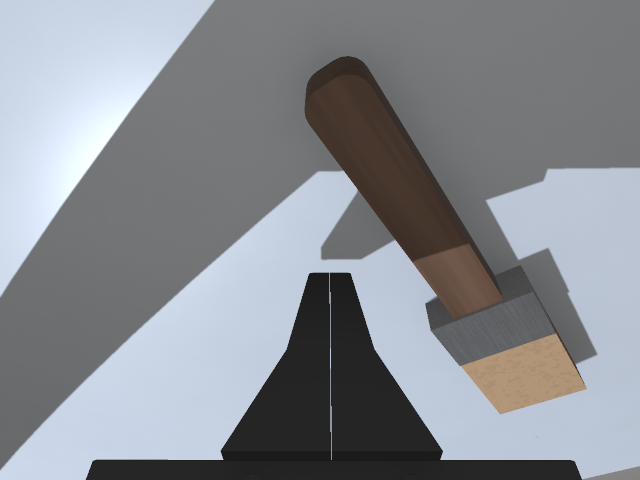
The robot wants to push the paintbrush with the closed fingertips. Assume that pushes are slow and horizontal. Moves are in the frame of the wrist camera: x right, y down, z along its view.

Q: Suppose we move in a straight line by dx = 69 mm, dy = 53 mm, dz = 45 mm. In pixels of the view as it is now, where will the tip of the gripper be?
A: (485, 391)

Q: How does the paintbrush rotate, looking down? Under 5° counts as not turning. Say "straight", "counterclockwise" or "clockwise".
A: straight

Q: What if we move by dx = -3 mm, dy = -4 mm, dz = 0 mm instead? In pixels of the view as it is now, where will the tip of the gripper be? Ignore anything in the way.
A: (321, 264)

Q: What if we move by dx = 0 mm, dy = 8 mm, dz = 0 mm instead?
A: (329, 300)
